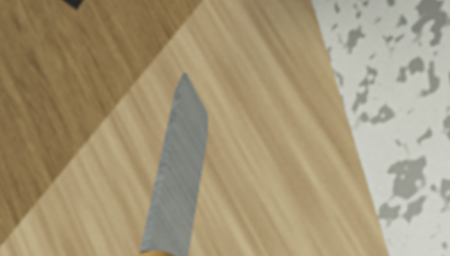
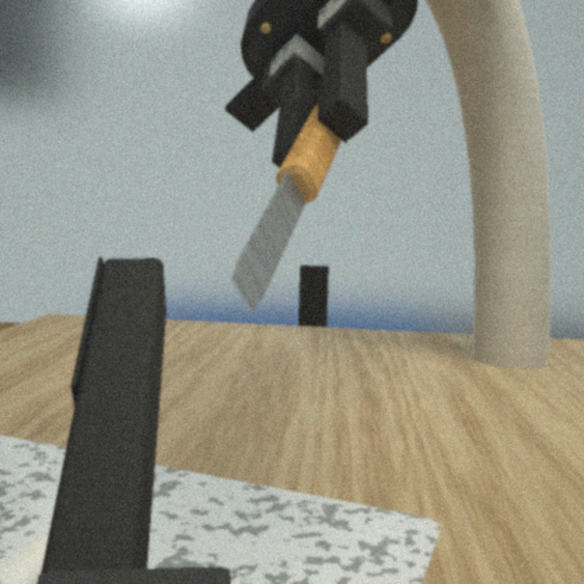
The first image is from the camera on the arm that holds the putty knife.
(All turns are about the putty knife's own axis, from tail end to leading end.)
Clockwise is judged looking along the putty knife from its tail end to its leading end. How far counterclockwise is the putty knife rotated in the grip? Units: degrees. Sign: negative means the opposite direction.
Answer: 19
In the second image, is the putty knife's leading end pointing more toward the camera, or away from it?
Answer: toward
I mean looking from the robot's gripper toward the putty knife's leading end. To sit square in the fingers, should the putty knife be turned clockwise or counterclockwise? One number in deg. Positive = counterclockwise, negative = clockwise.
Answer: -19
